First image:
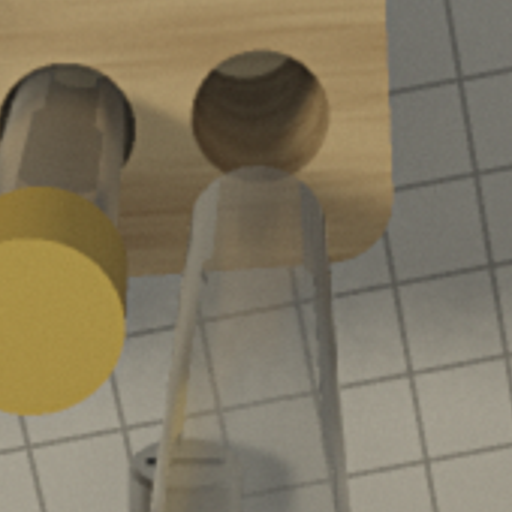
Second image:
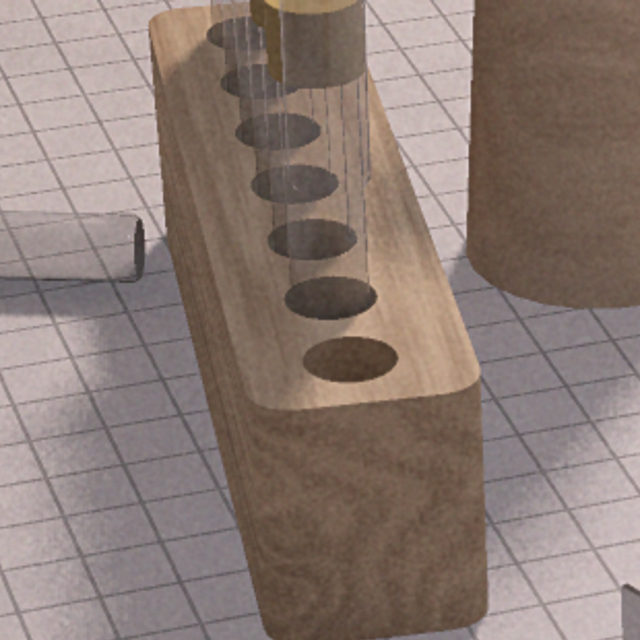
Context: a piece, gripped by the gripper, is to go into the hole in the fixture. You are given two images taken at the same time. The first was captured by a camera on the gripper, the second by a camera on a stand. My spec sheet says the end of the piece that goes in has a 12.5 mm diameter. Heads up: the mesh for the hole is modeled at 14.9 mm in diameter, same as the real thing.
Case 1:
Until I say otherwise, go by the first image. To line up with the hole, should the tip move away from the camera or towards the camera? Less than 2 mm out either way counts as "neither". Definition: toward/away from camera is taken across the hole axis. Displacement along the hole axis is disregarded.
neither
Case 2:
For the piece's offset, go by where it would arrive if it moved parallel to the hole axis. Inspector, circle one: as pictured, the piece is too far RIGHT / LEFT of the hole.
Left
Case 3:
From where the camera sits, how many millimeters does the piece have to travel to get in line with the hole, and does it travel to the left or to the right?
1.8 mm, to the right
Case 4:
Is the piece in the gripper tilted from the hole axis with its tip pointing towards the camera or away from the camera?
Away
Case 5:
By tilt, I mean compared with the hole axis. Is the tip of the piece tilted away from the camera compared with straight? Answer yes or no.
yes
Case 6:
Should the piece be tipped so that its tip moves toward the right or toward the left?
Its tip should move toward the left.
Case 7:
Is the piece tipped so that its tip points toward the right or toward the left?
Its tip points toward the right.
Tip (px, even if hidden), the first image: (258, 228)
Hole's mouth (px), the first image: (260, 116)
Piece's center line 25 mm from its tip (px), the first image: (255, 335)
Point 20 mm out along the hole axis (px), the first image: (270, 177)
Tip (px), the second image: (329, 182)
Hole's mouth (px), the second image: (350, 359)
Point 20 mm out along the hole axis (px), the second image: (343, 244)
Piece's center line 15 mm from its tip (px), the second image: (325, 89)
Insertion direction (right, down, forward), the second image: [-0.02, 0.82, 0.57]
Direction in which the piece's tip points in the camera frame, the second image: [-0.03, 0.85, 0.52]
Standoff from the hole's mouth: 29.8 mm
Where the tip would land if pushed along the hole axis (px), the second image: (339, 355)
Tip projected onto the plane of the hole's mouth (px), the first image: (245, 130)
